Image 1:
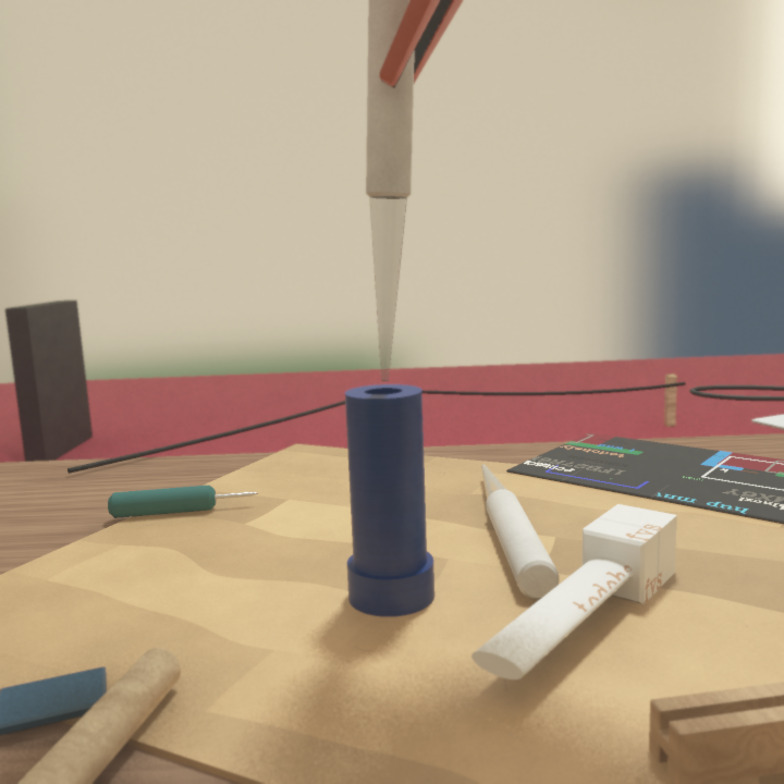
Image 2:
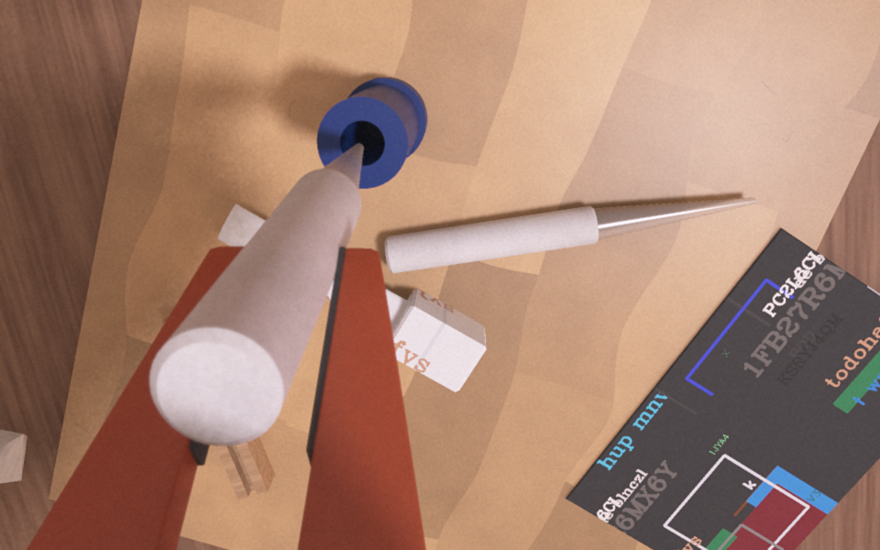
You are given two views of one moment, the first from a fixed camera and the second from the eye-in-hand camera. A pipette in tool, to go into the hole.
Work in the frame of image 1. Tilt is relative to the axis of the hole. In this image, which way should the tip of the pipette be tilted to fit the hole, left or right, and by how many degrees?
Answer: Right, 3.3 degrees
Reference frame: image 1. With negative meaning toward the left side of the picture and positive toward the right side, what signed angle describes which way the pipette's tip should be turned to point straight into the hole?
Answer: +3.3°
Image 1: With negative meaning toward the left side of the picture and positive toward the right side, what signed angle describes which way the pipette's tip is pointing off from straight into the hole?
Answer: -3.3°
